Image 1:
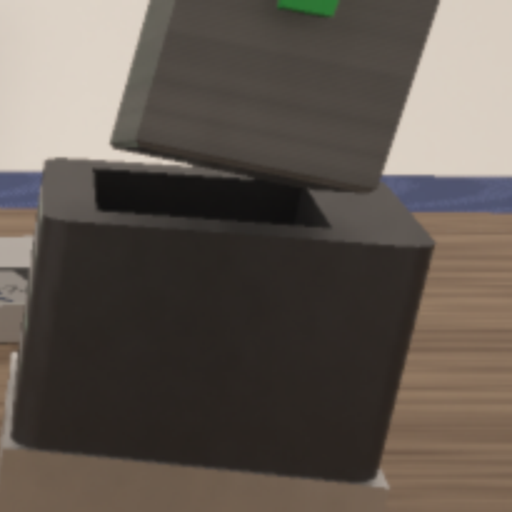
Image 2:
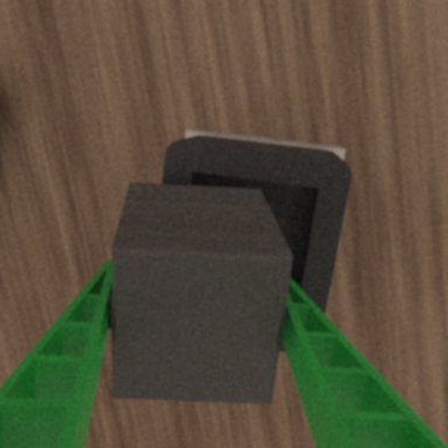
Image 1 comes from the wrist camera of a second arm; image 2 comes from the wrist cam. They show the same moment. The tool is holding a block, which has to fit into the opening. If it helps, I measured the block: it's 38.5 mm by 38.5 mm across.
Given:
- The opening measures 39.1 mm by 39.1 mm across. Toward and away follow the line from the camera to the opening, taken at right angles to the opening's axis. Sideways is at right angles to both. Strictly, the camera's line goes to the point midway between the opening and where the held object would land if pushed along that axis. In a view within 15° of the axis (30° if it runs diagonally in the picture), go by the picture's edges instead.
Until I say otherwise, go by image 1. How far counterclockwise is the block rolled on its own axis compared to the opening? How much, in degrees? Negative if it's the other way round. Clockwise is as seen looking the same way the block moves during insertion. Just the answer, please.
2

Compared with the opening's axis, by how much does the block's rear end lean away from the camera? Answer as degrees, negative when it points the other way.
12

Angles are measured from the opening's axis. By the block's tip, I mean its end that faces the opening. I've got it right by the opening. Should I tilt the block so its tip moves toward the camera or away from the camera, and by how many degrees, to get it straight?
Tip away from the camera, 12°

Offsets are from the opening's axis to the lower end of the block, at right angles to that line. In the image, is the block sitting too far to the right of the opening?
Yes

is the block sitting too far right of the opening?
yes

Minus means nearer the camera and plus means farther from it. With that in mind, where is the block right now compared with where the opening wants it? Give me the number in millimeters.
-15.8 mm

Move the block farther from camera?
Yes
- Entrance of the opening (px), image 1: [204, 196]
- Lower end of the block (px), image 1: [231, 169]
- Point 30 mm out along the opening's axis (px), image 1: [235, 23]
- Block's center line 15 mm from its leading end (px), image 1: [259, 80]
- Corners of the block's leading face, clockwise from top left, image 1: [113, 149], [138, 146], [368, 193], [314, 190]
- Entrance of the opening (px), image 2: [245, 241]
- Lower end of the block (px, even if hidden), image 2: [191, 245]
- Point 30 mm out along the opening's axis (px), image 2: [238, 264]
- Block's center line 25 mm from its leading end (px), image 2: [193, 279]
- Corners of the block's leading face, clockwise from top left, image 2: [133, 184], [256, 191], [244, 301], [130, 296]
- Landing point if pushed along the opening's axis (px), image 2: [195, 240]
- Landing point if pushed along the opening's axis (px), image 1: [222, 216]

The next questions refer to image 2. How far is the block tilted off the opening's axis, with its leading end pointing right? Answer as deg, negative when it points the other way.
-10

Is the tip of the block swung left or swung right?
It's swung left.
